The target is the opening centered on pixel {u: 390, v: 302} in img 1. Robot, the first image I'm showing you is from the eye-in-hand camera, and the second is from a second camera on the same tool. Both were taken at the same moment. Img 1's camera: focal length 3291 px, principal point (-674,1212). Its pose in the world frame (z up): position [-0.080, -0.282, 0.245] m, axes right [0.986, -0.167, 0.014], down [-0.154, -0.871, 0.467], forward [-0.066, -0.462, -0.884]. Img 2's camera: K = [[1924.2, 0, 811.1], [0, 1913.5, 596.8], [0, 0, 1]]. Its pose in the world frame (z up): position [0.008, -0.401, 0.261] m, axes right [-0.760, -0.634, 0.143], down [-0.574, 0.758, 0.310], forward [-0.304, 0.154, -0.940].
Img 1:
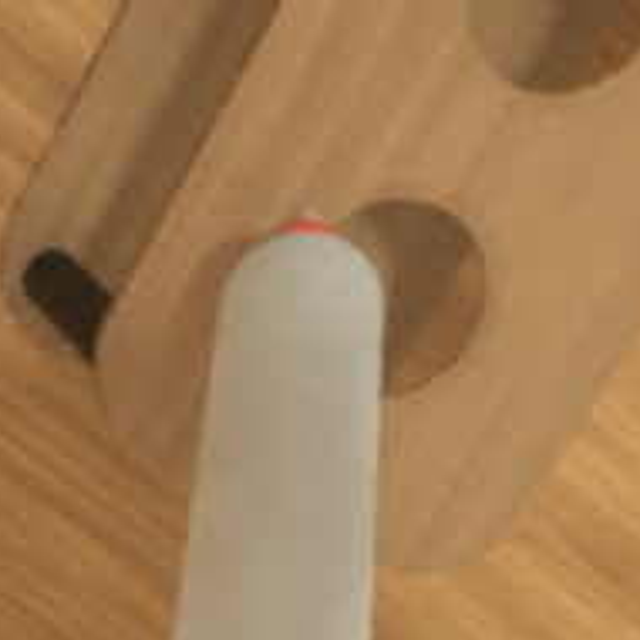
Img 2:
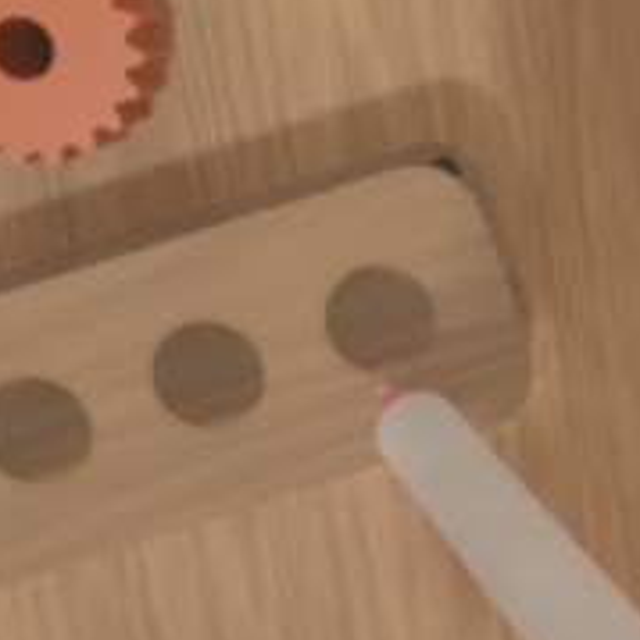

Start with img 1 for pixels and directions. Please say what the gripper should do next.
Swing the grasped marker's back end 16° right and 9° up in the image, pivoting on its leading end. Shift the grasped marker 7.2 mm right and 6.4 mm down in the image. Then push it straight in.
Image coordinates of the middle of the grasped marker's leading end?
(309,218)
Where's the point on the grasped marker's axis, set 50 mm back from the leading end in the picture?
(284,489)
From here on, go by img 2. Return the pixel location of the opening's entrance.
(380,321)
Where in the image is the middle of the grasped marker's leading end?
(383,390)
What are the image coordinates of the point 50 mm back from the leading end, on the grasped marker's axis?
(487,515)
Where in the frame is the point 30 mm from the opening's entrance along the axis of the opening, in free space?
(363,363)
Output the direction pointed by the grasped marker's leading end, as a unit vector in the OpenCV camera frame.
[-0.43, -0.39, 0.82]
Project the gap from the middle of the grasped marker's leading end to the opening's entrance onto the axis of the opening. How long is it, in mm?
0.3 mm
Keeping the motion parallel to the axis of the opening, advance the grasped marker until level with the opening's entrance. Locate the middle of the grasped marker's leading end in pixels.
(383,389)
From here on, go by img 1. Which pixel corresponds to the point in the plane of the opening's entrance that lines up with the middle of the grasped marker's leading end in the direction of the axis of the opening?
(307,217)
